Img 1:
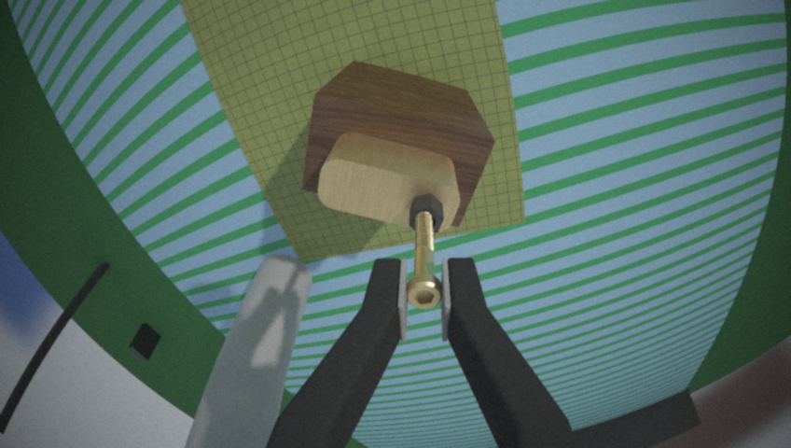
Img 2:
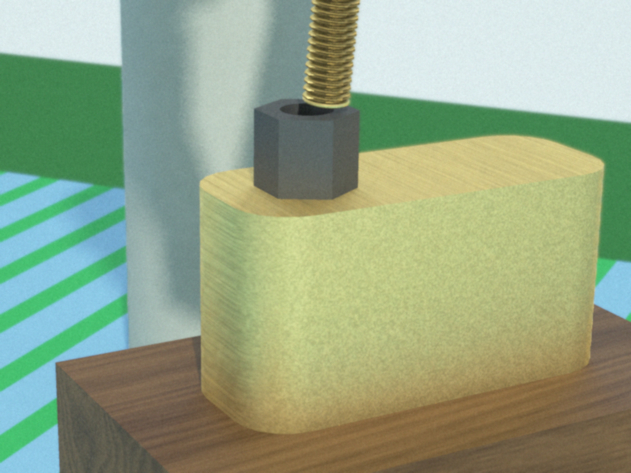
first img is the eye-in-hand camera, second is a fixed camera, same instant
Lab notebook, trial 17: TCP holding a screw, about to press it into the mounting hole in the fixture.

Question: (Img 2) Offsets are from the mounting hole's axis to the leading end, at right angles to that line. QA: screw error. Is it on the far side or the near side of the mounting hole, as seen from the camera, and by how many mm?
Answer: Near side, 1.4 mm
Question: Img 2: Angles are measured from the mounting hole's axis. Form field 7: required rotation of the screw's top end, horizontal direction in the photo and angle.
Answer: Left, 4.6°
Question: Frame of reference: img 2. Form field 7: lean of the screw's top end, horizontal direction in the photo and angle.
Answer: Right, 4.6°
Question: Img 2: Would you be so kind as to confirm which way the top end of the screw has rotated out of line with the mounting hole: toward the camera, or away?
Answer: Toward
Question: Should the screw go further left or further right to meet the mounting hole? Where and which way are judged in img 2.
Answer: left
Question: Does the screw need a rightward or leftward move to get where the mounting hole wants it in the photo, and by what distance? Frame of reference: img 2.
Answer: Leftward, 3.1 mm
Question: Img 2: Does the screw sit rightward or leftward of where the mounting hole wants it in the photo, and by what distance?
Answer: Rightward, 3.1 mm
